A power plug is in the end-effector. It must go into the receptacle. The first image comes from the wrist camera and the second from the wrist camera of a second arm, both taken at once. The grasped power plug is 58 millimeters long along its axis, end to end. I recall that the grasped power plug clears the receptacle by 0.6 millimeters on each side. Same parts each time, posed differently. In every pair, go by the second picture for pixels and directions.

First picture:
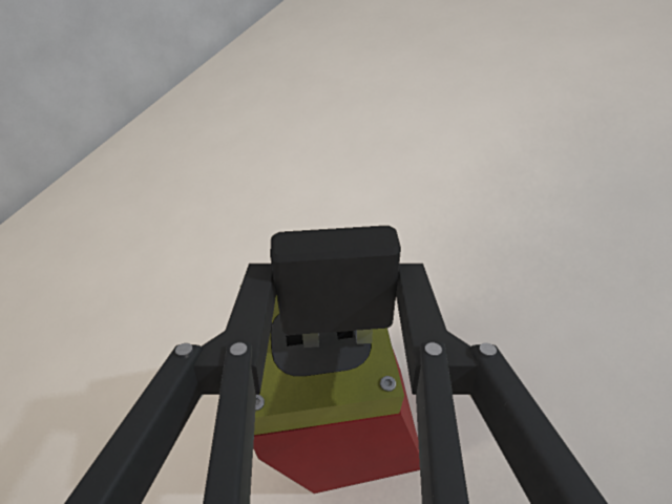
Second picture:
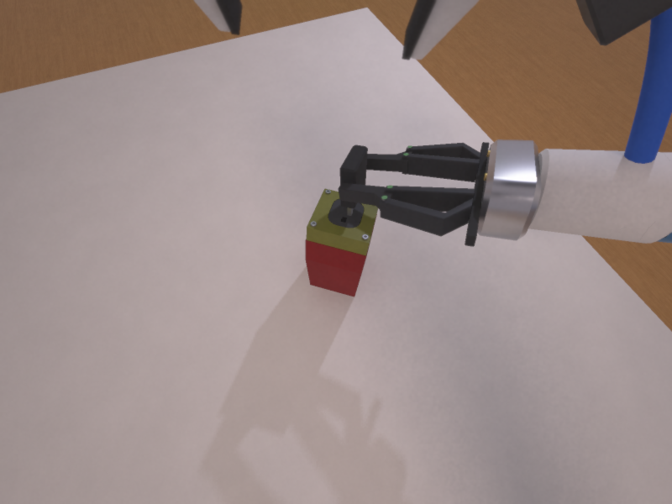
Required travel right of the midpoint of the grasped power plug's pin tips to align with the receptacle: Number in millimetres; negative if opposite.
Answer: -6
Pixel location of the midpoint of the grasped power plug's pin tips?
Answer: (353, 207)

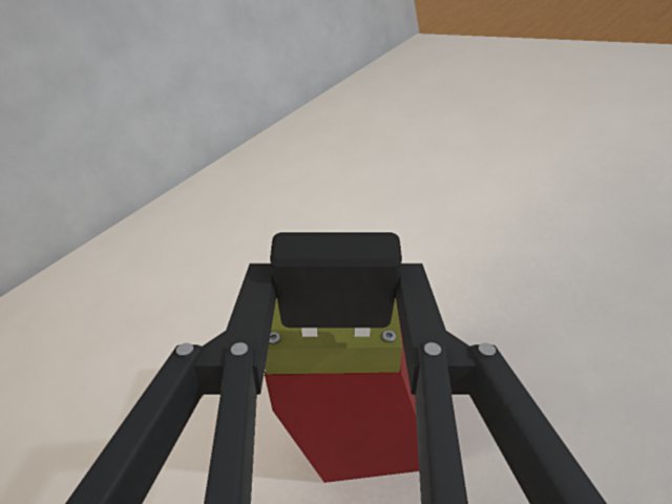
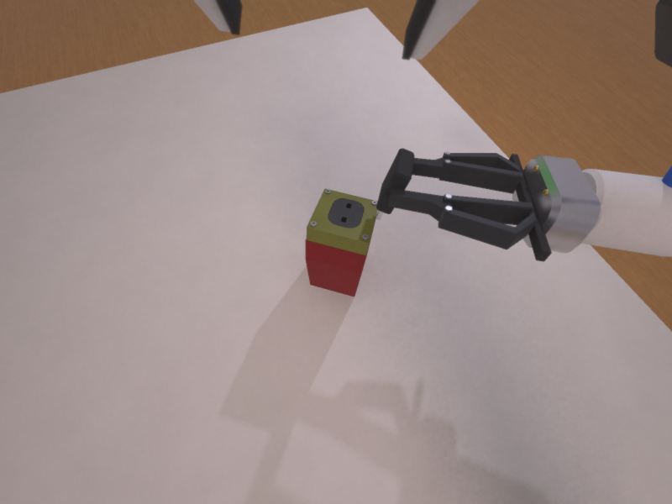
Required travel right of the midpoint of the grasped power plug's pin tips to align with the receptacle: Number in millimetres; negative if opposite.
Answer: -32
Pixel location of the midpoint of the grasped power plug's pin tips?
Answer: (379, 210)

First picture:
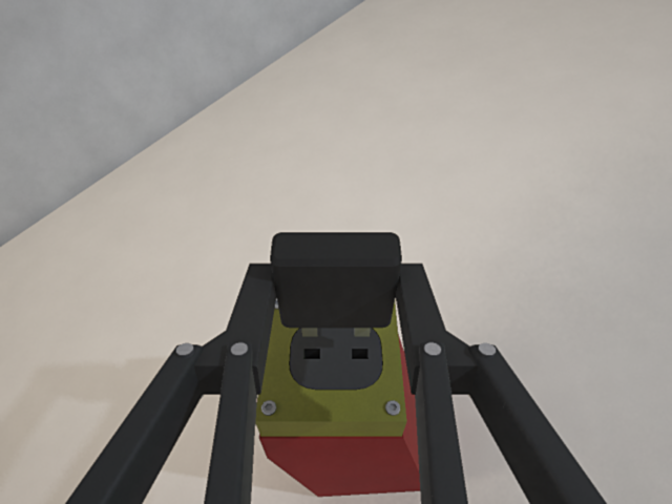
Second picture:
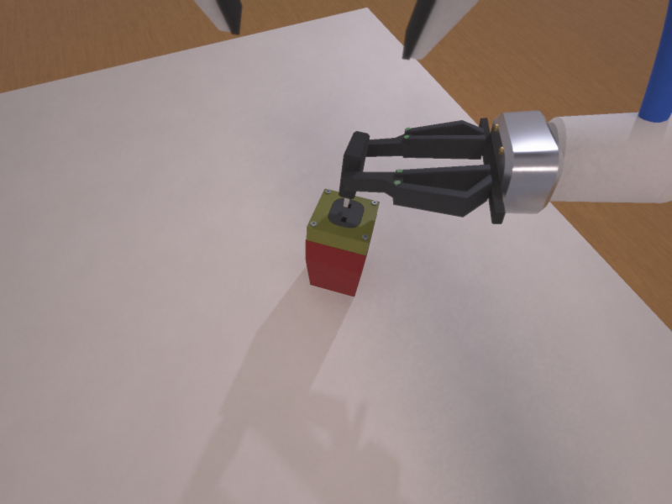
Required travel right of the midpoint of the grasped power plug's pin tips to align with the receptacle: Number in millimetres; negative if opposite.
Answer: 0
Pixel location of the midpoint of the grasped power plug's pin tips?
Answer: (348, 198)

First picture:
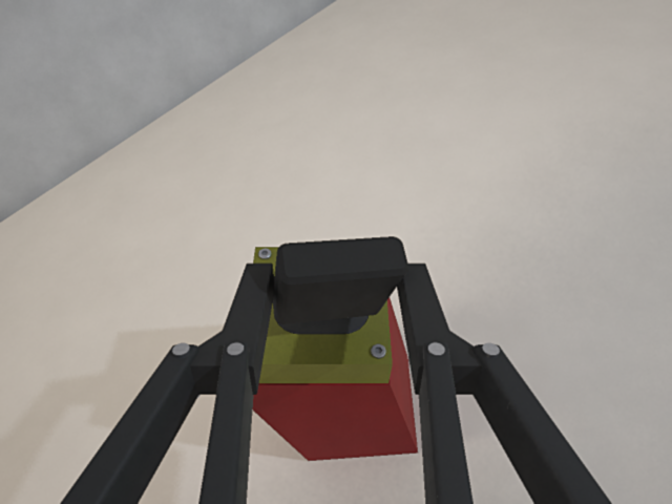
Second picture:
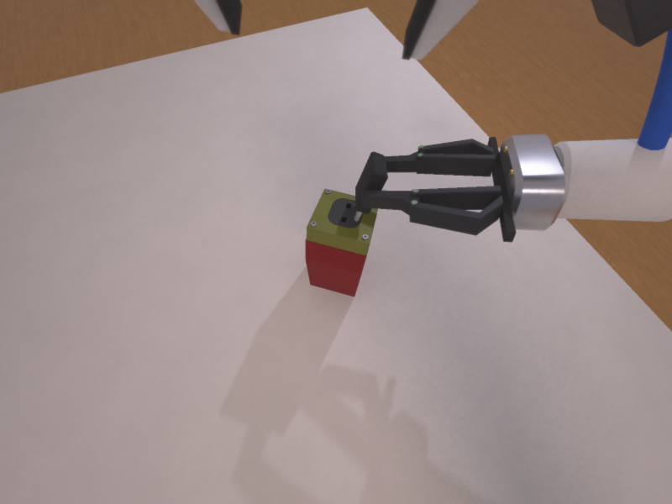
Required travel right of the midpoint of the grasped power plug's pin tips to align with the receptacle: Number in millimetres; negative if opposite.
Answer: -10
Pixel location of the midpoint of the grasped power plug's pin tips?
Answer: (355, 212)
